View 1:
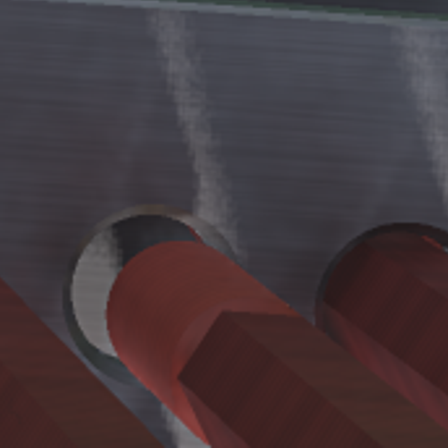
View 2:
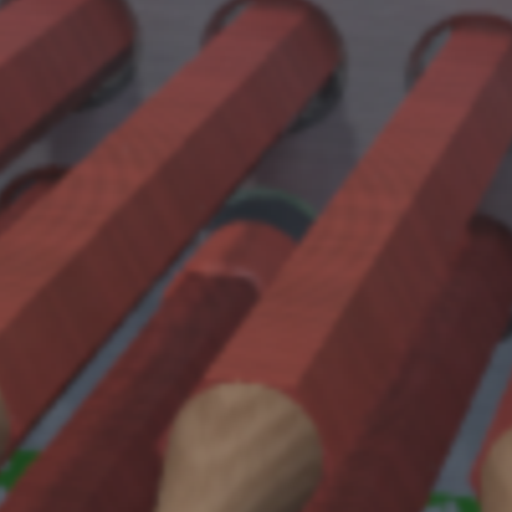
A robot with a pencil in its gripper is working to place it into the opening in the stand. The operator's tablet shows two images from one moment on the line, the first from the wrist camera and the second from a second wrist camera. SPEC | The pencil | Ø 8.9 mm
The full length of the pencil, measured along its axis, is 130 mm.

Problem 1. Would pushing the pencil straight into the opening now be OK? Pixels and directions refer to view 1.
Yes. It's lined up and straight, so push it straight in.
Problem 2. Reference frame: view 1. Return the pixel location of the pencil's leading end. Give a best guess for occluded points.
[174, 310]
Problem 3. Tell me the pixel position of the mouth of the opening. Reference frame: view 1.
[154, 296]
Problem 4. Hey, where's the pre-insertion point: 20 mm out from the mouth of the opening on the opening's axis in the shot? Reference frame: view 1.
[282, 409]
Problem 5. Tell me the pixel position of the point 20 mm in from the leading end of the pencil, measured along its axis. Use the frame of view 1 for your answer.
[307, 427]
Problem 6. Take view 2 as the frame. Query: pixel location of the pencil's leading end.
[254, 275]
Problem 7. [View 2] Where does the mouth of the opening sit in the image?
[264, 258]
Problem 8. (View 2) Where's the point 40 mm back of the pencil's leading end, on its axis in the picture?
[125, 451]
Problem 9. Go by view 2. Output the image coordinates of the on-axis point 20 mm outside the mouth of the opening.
[206, 336]
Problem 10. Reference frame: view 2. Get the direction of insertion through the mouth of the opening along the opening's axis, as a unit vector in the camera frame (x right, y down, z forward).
[-0.01, -0.32, 0.95]
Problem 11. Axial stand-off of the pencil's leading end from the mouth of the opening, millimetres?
4 mm
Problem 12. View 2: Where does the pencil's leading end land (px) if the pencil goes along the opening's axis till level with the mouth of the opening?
[264, 262]
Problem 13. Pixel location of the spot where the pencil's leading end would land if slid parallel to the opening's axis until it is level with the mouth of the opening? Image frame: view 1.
[154, 292]
